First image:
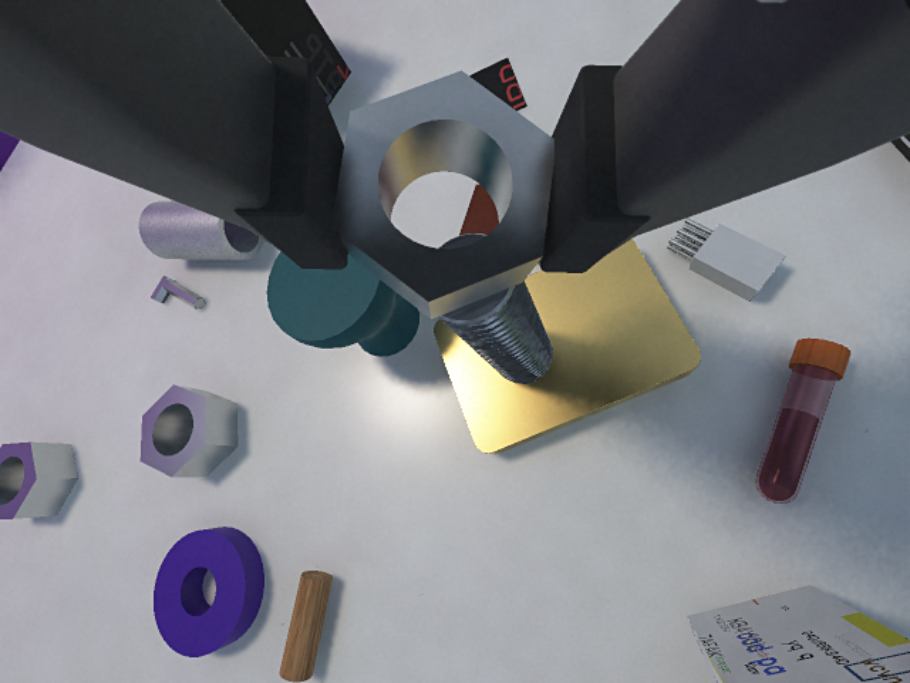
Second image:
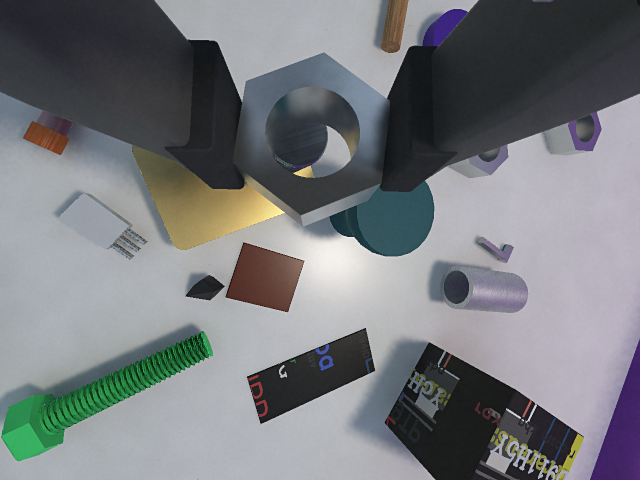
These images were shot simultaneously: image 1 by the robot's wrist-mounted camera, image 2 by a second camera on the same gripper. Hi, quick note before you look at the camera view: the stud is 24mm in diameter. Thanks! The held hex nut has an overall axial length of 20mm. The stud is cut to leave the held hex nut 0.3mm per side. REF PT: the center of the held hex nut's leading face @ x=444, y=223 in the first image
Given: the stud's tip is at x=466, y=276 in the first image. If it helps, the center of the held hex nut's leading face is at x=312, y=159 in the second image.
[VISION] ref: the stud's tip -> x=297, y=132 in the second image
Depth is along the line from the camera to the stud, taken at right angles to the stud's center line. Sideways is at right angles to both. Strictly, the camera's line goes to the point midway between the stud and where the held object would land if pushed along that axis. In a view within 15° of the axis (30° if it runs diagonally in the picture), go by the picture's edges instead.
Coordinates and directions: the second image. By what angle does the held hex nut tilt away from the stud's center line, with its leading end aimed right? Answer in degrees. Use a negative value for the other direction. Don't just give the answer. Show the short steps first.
Leading end at x=312, y=159
20 mm back along its center line: x=312, y=132
If it were straight, that would be at x=337, y=146
The difference has a component of 23.0 px left
At about 3.56 px/mm, that's 23.0 / 3.56 = 6.5 mm
Its back end leans asin(6.5 / 20) = 19° that way, so its leading end points right
So: 19
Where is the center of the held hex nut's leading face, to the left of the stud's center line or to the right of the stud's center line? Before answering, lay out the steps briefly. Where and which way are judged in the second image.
Leading end at x=312, y=159, stud at x=297, y=132
Gap along the axis ≈ 8.0 mm
Pushed straight on, it lands at x=304, y=163
Its miss has a component of 7.4 px right
Scale that way ≈ 2.8 px/mm
Offset = 7.4 / 2.8 = 2.6 mm
So: right
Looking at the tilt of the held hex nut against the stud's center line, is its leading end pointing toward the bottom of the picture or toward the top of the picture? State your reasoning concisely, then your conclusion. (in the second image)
Leading end at x=312, y=159
20 mm back along its center line: x=312, y=132
If it were straight, that would be at x=337, y=146
The difference has a component of 13.7 px toward the top of the picture
At about 3.9 px/mm, that's 13.7 / 3.9 = 3.5 mm
Its back end leans asin(3.5 / 20) = 10° that way, so its leading end points toward the bottom of the picture
So: down
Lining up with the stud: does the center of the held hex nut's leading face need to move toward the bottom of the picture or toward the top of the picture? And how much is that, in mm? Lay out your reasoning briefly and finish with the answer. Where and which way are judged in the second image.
Leading end at x=312, y=159, stud at x=297, y=132
Gap along the axis ≈ 8.0 mm
Pushed straight on, it lands at x=304, y=163
Its miss has a component of 29.7 px toward the bottom of the picture
Scale that way ≈ 2.97 px/mm
Offset = 29.7 / 2.97 = 10.0 mm
So: up, 10.0 mm
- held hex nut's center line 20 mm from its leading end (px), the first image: x=445, y=184
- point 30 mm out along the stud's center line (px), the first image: x=418, y=209
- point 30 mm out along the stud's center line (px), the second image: x=331, y=104
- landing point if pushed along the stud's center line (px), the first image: x=455, y=239
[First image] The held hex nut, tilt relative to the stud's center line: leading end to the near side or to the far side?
far side
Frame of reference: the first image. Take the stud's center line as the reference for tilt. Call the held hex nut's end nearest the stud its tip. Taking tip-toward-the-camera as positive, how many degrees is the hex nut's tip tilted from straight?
-19 degrees
